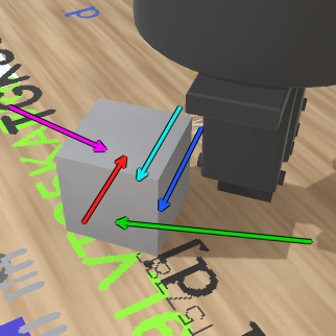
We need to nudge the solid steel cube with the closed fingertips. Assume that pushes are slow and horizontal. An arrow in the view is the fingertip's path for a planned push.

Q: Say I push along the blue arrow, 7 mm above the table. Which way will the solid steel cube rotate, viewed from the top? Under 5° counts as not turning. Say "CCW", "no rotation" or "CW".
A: CW

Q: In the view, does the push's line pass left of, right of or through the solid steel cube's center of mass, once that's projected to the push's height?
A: Right of it

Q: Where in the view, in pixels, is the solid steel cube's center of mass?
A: [127, 175]

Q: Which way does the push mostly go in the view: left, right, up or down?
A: down

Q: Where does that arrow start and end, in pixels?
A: From [201, 128] to [160, 209]
